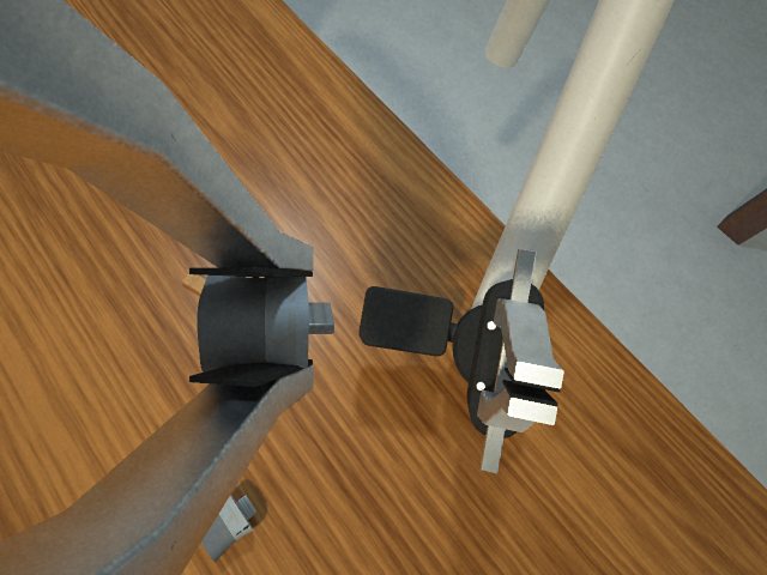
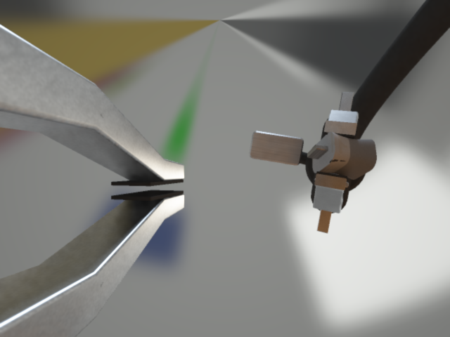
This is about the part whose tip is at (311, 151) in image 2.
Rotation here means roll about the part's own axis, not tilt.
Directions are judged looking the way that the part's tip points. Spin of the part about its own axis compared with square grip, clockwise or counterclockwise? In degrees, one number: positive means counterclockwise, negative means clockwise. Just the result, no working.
-25
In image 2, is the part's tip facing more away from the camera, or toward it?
Toward
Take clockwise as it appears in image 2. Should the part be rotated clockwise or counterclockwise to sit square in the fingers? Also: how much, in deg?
Clockwise, 25°
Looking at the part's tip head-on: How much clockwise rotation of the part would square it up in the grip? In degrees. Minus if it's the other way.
25
